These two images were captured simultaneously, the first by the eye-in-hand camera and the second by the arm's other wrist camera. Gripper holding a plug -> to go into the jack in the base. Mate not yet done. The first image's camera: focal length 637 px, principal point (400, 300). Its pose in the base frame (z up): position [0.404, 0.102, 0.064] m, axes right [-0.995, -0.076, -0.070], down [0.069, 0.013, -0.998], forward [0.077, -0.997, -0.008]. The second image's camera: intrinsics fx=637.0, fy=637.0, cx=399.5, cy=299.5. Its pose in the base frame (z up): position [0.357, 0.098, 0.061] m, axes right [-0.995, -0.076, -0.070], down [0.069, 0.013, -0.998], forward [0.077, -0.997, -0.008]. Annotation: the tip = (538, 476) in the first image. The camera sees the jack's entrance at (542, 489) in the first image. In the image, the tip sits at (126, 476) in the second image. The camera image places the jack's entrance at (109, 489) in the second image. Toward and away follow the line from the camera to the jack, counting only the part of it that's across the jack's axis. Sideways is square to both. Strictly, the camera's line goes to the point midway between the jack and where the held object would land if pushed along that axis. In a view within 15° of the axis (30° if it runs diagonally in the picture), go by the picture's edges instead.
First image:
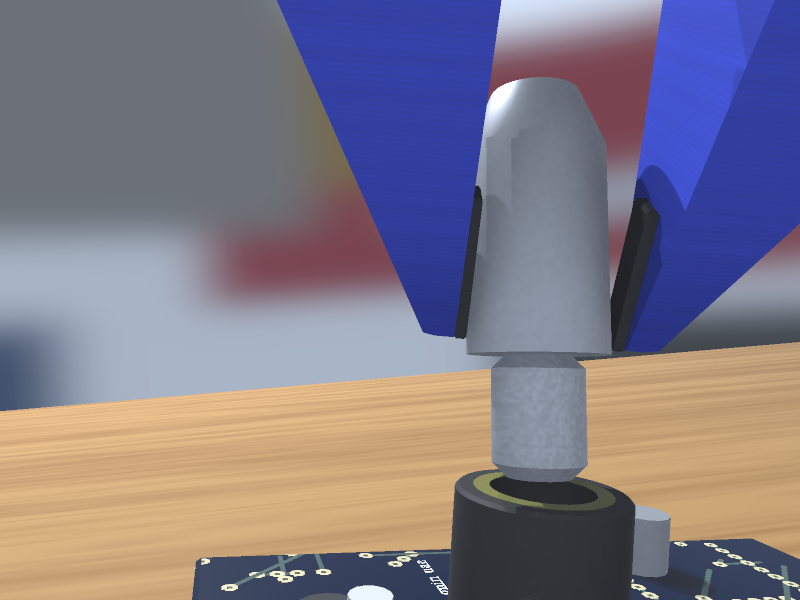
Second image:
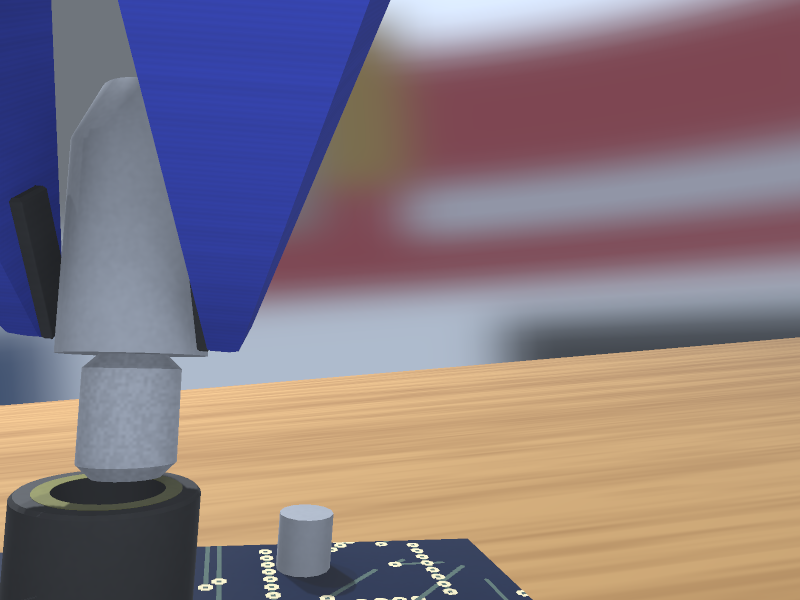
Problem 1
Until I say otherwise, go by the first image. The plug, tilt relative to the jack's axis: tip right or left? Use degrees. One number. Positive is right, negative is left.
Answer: +4

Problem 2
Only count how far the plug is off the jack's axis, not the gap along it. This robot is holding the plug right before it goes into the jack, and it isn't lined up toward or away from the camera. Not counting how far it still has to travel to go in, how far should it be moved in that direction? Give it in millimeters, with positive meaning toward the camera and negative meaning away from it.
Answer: +3.4 mm

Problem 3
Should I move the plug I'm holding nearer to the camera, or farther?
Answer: I should move it nearer.

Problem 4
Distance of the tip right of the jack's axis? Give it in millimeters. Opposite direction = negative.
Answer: -0.5

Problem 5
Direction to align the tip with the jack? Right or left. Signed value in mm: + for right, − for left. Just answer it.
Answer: +0.5

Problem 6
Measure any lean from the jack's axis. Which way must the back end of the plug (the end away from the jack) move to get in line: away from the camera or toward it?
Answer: Toward it

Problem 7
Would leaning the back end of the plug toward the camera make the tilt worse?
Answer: No
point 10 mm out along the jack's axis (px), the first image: (548, 397)
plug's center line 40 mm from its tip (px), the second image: (147, 141)
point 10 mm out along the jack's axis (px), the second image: (117, 397)
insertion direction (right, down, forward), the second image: [-0.07, 1.00, -0.03]
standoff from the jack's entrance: 0.5 mm
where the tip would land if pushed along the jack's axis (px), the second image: (125, 481)
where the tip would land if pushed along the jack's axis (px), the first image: (538, 481)

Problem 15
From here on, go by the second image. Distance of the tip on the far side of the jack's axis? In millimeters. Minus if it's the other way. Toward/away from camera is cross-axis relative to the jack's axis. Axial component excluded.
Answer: +3.0

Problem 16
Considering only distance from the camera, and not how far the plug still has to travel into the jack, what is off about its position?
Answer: It is too far from the camera

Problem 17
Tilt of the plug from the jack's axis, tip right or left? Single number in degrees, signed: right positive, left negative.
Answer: +1

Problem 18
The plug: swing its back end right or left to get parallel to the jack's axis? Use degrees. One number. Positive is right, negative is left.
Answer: +1
